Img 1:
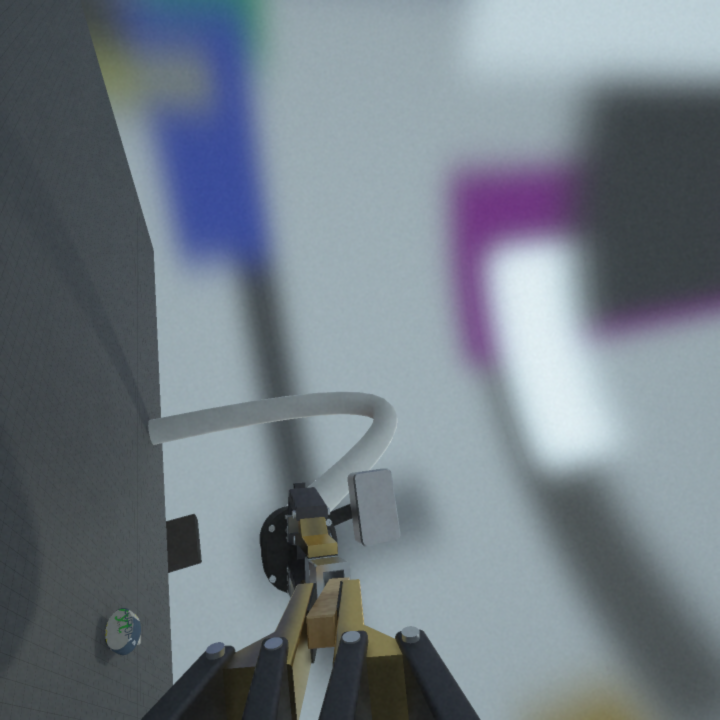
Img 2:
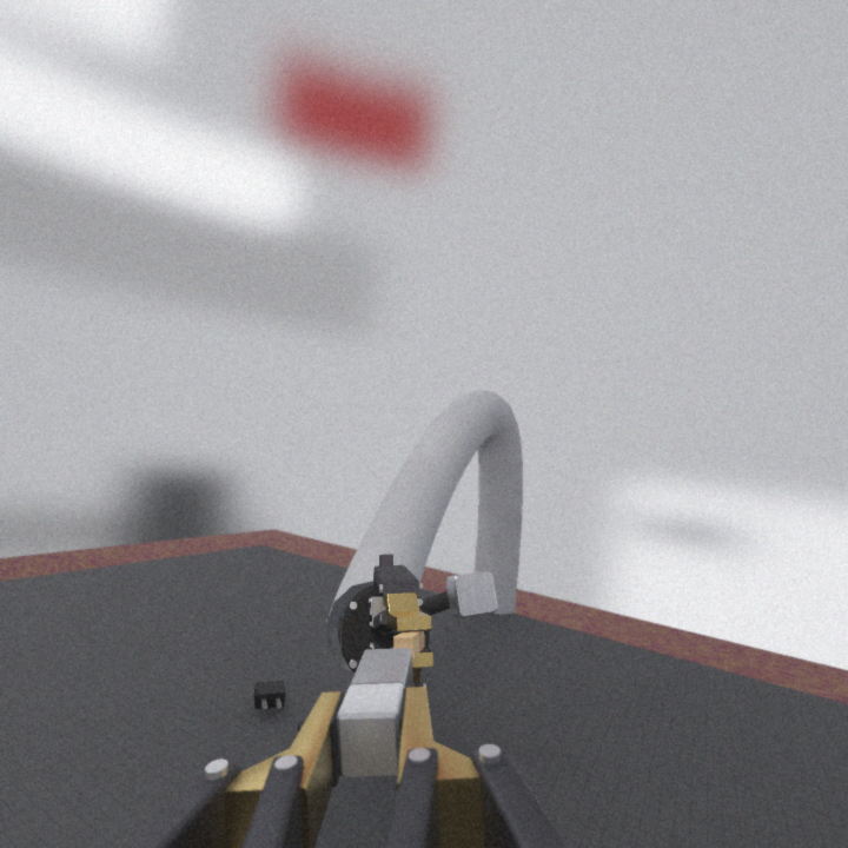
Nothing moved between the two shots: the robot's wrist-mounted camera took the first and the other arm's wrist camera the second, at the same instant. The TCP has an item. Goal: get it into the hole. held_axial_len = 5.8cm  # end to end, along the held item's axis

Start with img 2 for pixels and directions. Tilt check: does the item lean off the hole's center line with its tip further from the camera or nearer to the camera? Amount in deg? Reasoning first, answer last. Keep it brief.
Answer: Tip at [403, 648]
50 mm back along its center line: [415, 639]
If it were straight, that would be at [413, 606]
The difference has a component of 29.2 px further from the camera
At about 2.04 px/mm, that's 29.2 / 2.04 = 14.3 mm
Its tail end leans asin(14.3 / 50) = 17° that way, so its tip points nearer to the camera
Answer: Nearer, 17°

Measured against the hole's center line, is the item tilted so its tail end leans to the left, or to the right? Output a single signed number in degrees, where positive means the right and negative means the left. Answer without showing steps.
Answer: 5

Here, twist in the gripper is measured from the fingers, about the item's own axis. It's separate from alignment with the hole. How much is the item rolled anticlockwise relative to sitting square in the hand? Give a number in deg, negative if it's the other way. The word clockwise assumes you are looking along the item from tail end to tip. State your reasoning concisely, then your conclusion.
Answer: Across its tip, its midline runs from [403, 638] to [404, 658]
Square in the fingers, that would run from [403, 638] to [404, 658]
So it's rolled about 0°
Answer: 0

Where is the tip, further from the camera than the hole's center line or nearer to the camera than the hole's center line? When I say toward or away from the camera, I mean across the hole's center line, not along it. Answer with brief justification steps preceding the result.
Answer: Img 2: tip at [403, 648], hole at [389, 673]
Img 1: tip at [340, 588], hole at [334, 582]
Let g be the gap along the axis, d the offset away from img 2's camera, and s the offset to the right in img 2
s ≈ 2.9 mm
In img 2 it looks 10.2 mm out along the axis: 0.43 g - 0.9 d + 0.02 s = 10.2
In img 1 it looks 0.4 mm across the axis (down is positive): 0.87 d - 0.49 s = 0.4
Solving: g = 28.0 mm, d = 2.1 mm
Answer: Further
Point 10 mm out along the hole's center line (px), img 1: [338, 586]
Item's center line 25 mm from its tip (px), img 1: [333, 603]
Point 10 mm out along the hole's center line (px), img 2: [392, 660]
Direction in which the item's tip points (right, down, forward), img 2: [-0.07, -0.33, -0.94]
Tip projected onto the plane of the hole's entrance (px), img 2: [395, 681]
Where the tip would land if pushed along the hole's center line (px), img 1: [328, 578]

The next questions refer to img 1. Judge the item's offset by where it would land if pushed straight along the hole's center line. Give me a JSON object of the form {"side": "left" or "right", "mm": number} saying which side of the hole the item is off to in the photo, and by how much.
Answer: {"side": "left", "mm": 3.0}
